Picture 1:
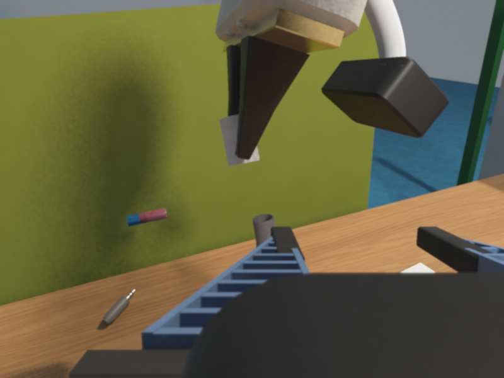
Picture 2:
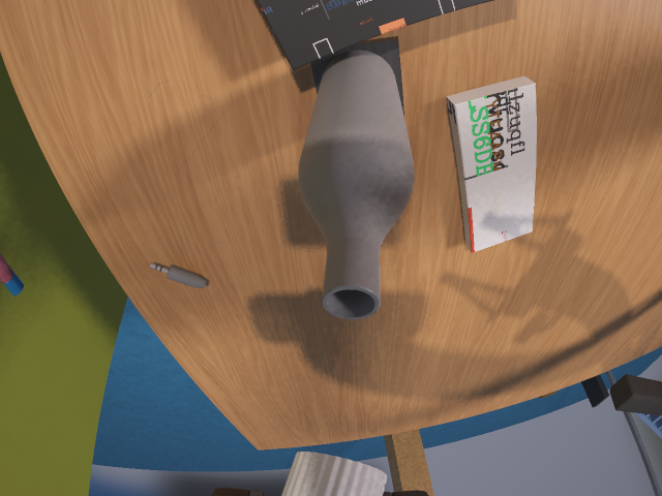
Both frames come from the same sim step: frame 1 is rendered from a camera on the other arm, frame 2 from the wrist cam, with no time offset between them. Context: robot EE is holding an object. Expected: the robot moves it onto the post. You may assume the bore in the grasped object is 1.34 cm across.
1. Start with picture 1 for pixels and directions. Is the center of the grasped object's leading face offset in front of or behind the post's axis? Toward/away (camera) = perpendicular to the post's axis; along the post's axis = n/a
in front

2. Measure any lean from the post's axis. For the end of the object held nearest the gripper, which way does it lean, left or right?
left

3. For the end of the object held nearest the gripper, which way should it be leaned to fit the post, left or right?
right

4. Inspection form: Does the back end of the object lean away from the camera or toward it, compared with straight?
The back end leans 11° away from the camera.

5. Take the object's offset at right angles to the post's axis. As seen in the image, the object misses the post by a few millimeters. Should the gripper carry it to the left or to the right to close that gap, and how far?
To the right, 5.8 mm
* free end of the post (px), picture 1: (263,218)
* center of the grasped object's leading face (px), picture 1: (244,163)
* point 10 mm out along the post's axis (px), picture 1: (260,201)
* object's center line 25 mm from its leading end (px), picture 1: (235,117)
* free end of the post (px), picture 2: (351,304)
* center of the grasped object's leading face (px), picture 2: (341,466)
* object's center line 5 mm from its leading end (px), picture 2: (333,491)
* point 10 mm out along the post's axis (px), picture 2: (348,344)
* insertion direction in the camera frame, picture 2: [0.08, -0.71, 0.70]
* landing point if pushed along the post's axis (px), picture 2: (349,319)
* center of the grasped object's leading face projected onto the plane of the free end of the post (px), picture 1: (253,220)

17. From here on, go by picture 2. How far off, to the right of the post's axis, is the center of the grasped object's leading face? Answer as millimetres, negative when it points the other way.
-0.1
